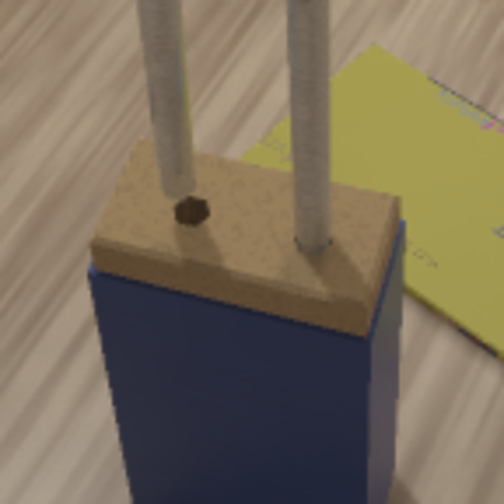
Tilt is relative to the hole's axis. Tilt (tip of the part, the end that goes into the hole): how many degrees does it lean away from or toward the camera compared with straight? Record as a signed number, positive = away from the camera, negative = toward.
12°

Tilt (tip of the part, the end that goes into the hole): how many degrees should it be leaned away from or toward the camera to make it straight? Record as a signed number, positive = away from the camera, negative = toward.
-12°

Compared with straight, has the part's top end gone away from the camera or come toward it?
Toward

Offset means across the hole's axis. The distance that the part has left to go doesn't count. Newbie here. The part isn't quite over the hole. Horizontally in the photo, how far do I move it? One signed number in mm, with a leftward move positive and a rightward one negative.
-1.9 mm

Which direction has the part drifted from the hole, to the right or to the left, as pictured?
It has drifted to the left.

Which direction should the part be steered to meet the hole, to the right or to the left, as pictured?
It should be steered to the right.
